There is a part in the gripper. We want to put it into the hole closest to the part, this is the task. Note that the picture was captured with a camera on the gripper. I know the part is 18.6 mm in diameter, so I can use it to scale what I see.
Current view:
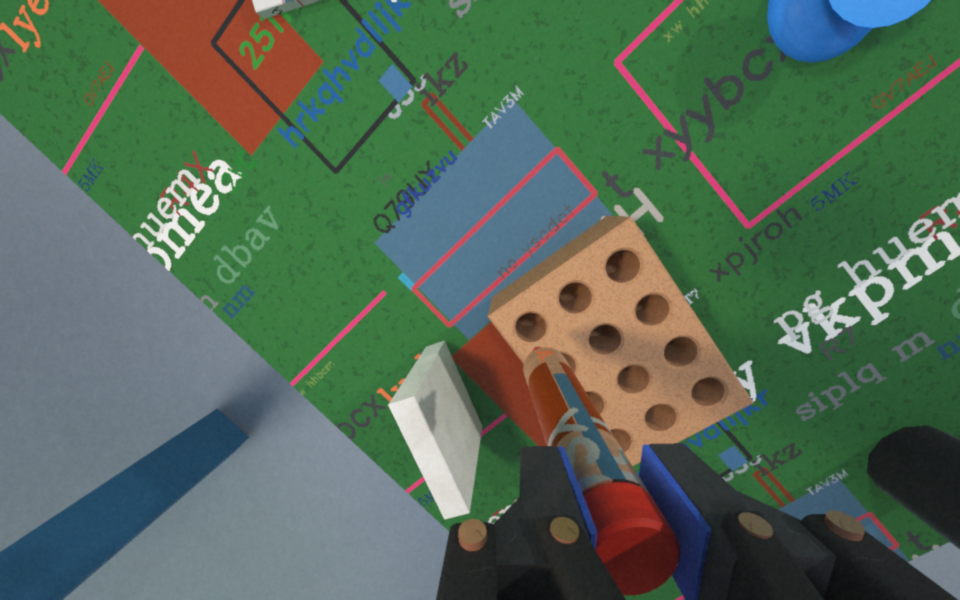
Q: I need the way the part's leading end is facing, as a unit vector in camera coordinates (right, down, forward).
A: [-0.02, -0.24, 0.97]

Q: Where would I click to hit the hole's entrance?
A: (530, 328)

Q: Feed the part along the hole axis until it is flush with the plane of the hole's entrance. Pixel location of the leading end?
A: (531, 321)

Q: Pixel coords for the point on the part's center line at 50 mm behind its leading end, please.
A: (560, 400)

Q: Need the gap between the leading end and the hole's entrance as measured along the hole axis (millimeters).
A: 42 mm

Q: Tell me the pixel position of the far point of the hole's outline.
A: (533, 343)

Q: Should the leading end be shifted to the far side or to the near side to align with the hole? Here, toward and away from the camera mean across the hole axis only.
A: far side

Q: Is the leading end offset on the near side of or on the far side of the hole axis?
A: near side

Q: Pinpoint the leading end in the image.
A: (535, 347)

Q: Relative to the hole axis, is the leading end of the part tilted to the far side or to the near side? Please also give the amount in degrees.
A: near side, 1°

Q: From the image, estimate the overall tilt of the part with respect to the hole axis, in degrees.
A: 6°

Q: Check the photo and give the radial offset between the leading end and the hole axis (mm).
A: 4 mm
